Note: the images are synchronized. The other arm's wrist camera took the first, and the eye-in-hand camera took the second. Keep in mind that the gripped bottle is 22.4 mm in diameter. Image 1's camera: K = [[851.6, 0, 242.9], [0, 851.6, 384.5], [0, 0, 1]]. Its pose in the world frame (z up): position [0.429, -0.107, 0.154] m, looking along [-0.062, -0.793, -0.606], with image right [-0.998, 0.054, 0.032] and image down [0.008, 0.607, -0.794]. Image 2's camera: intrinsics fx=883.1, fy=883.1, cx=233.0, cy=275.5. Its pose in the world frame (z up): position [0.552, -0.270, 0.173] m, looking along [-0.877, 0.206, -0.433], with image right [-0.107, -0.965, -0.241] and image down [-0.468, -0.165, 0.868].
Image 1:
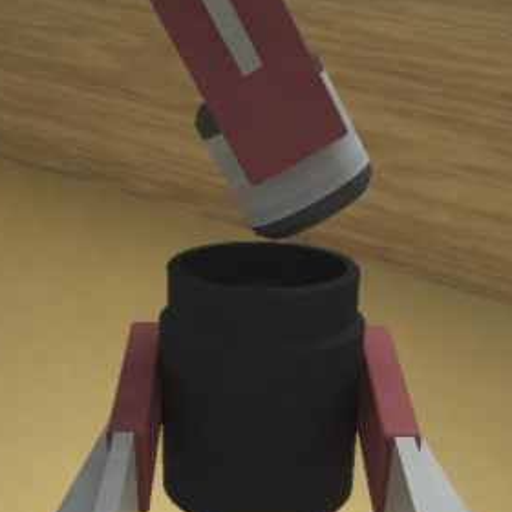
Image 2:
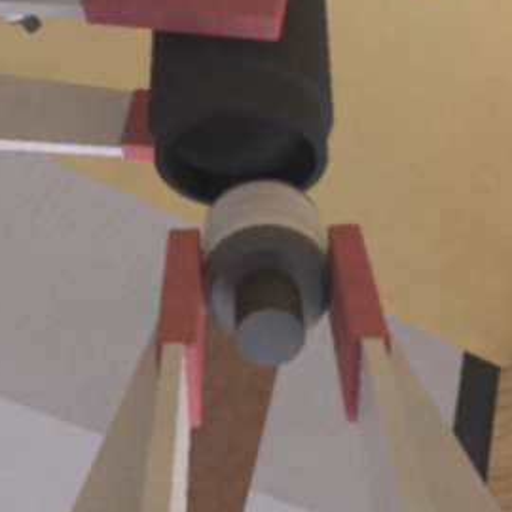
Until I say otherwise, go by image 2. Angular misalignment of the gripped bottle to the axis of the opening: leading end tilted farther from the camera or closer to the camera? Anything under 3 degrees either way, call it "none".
Farther

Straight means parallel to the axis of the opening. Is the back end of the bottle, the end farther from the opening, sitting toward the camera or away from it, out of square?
Toward the camera

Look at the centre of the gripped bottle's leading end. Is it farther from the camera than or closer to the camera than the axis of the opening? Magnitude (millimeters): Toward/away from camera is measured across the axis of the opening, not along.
Farther, 9.1 mm
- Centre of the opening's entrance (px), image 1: (263, 263)
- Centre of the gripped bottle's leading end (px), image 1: (318, 211)
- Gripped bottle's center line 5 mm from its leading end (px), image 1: (304, 185)
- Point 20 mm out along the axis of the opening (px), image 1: (266, 141)
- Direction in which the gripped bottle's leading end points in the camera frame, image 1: [0.49, 0.81, 0.32]
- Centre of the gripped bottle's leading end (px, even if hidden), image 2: (262, 226)
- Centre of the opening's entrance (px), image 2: (240, 163)
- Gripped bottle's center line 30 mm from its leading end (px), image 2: (268, 315)
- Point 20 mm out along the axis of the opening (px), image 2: (241, 257)
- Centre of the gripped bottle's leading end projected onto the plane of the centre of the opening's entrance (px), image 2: (261, 190)
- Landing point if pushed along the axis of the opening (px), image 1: (315, 259)

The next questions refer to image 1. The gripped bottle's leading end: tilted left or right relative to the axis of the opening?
Right

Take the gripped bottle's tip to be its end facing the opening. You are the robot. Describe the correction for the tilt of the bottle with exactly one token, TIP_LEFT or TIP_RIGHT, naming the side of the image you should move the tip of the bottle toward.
TIP_LEFT

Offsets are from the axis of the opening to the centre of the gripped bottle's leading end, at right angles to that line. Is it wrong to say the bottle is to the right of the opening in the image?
No
